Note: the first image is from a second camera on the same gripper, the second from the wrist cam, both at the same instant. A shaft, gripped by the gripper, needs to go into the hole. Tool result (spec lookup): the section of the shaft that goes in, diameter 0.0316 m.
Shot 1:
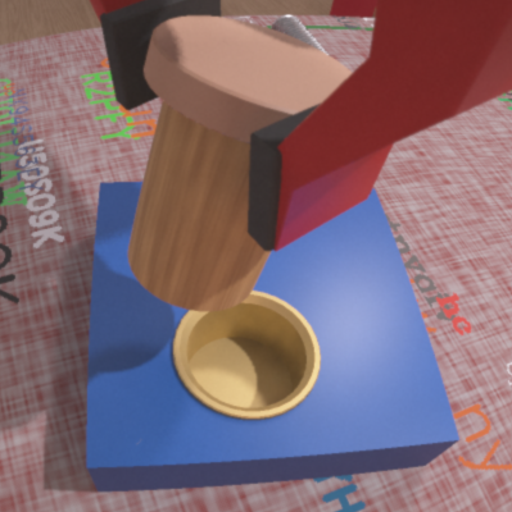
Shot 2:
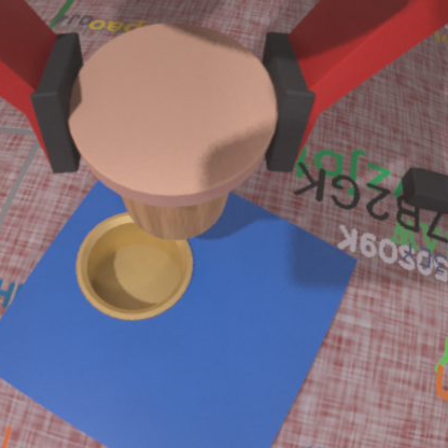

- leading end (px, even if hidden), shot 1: [191, 266]
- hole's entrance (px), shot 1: [248, 348]
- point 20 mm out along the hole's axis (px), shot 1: [260, 308]
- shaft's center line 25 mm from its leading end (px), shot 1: [219, 184]
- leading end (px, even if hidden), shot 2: [175, 192]
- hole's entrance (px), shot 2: [133, 262]
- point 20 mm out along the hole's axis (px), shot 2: [128, 237]
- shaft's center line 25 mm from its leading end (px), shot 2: [174, 159]
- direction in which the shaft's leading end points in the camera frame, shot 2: [0.00, 0.07, 1.00]
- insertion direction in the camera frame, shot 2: [-0.01, 0.27, 0.96]
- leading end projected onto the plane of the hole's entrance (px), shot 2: [174, 233]
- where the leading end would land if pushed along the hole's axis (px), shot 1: [186, 329]
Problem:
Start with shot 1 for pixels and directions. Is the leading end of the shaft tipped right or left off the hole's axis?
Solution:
left
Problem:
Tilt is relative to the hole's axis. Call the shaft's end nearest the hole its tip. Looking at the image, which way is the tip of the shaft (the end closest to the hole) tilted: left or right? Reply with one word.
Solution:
left
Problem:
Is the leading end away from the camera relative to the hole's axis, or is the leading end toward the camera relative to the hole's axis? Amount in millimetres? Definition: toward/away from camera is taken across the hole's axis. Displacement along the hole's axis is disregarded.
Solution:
away, 3 mm
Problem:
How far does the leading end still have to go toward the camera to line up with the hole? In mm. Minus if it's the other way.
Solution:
3
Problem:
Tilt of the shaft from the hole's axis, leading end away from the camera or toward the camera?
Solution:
toward
